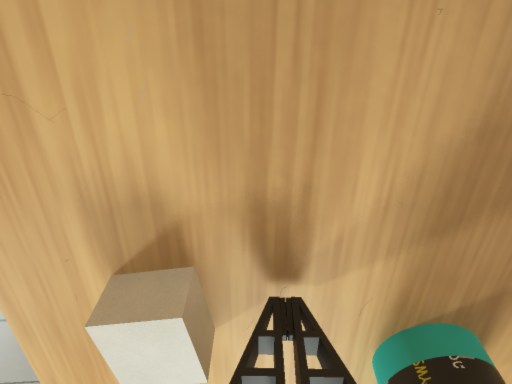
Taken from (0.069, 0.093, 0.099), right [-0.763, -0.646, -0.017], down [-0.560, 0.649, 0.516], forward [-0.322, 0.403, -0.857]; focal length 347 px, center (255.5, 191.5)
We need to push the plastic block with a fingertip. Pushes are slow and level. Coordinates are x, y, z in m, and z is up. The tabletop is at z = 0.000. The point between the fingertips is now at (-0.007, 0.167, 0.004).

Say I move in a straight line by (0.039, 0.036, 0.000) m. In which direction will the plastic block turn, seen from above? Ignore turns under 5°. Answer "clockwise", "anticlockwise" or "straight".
anticlockwise

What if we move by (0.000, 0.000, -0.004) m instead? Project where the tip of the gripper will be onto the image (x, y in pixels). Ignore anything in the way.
(284, 292)

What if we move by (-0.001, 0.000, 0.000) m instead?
(287, 301)

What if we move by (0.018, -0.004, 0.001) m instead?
(257, 273)

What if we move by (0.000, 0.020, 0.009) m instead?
(250, 345)

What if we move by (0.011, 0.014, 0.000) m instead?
(240, 305)
